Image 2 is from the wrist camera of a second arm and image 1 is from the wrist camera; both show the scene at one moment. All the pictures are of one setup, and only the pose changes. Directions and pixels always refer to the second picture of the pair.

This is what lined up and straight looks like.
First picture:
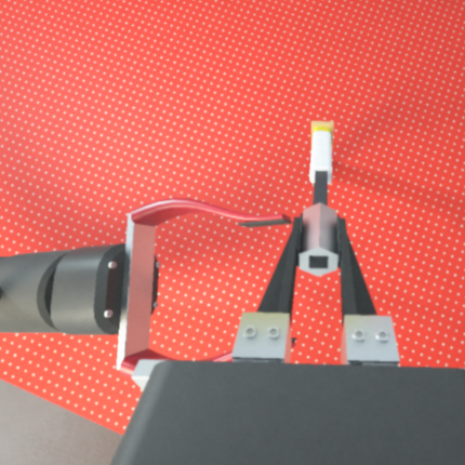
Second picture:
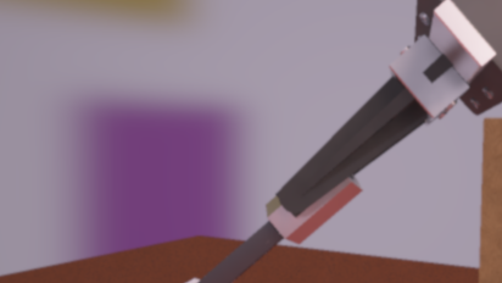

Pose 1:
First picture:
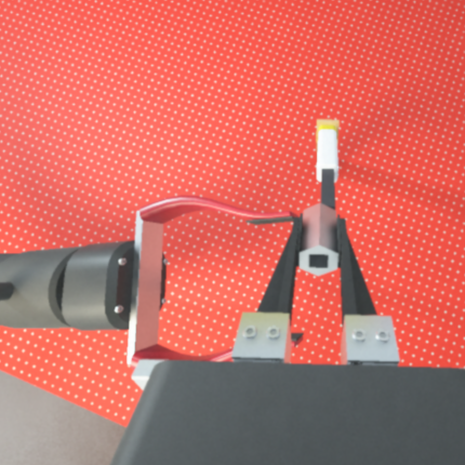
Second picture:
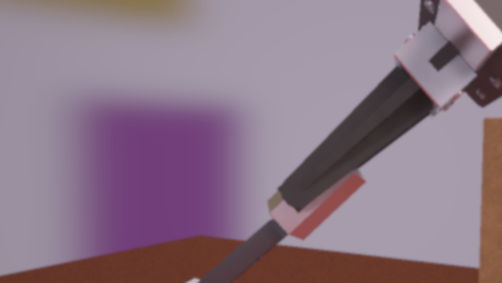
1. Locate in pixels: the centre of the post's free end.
(278,228)
